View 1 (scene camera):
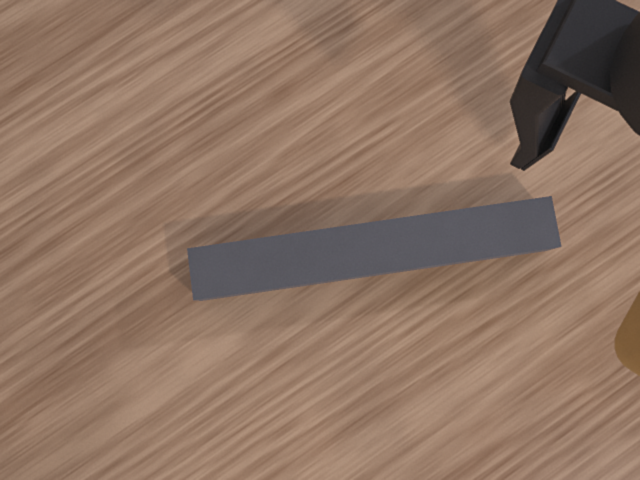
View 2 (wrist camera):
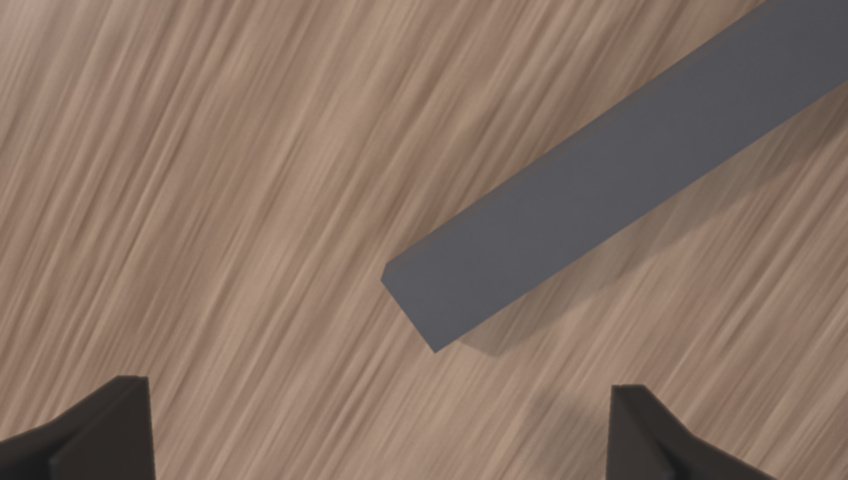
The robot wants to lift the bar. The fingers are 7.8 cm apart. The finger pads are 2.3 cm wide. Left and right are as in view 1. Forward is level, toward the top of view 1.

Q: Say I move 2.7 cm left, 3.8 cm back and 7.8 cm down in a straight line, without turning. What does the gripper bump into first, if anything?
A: The bar
